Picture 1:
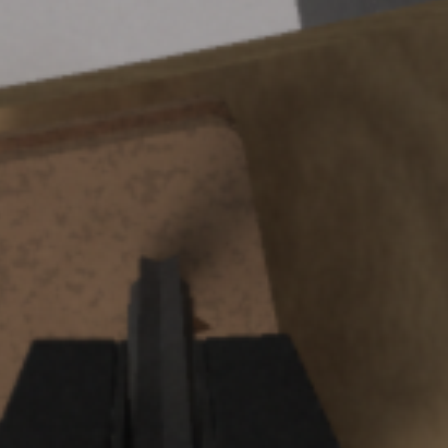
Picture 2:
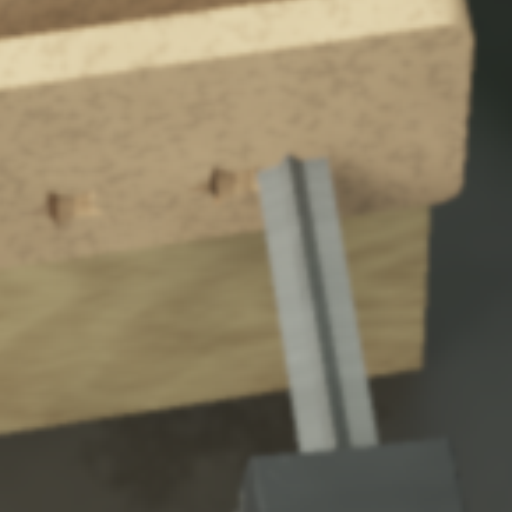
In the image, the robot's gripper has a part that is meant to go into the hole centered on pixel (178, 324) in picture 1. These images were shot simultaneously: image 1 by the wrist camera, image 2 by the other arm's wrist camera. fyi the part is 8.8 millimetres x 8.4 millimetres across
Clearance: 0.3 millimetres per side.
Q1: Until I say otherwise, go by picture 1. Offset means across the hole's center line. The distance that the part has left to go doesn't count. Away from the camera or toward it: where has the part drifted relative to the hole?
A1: Toward it
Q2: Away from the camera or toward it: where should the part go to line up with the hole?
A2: Away from it
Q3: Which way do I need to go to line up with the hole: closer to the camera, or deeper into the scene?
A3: Deeper into the scene.
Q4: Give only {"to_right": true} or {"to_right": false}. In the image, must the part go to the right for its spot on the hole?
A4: {"to_right": true}
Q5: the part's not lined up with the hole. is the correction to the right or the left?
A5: to the right
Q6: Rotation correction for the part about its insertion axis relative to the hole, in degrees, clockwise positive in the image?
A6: -10
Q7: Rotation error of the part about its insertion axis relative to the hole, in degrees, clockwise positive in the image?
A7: +10
